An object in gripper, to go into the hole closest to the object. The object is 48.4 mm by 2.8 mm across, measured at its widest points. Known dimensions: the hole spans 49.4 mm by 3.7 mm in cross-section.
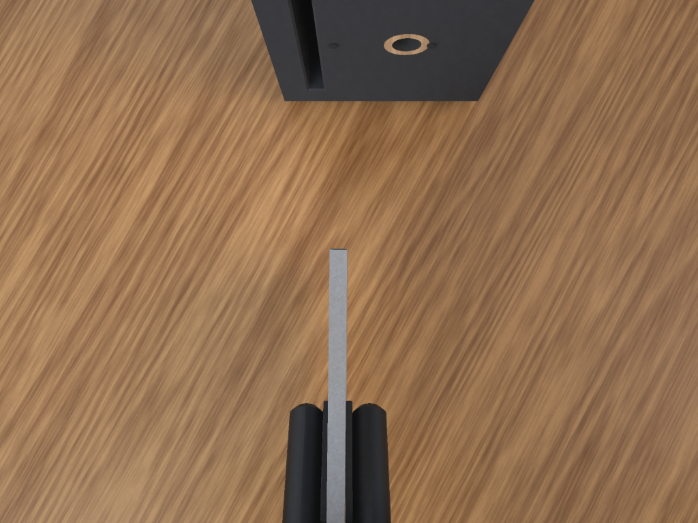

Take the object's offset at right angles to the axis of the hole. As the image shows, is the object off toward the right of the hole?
Yes
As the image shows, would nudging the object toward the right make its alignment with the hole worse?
Yes
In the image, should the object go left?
Yes
